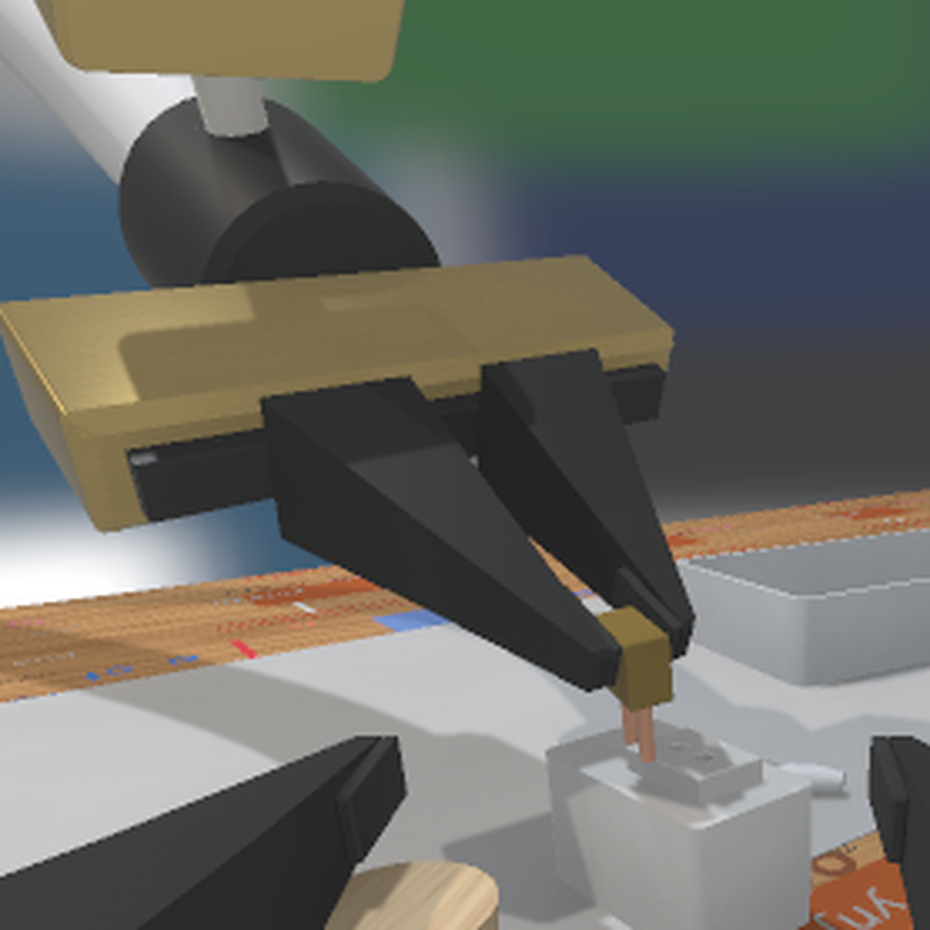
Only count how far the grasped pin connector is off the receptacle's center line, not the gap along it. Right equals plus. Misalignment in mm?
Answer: -10.7 mm
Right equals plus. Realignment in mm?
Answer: 10.7 mm
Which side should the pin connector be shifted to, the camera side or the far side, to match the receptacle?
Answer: The far side, 3.5 mm.
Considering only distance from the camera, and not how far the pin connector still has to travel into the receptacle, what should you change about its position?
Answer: Move it farther from the camera
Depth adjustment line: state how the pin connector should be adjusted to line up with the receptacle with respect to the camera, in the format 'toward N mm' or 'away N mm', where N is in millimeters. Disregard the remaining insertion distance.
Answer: away 3.5 mm
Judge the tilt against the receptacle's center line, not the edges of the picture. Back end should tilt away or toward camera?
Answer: away
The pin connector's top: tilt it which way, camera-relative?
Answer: Away from the camera.
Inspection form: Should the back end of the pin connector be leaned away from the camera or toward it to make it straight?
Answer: The back end should be leaned 9.7° away from the camera.
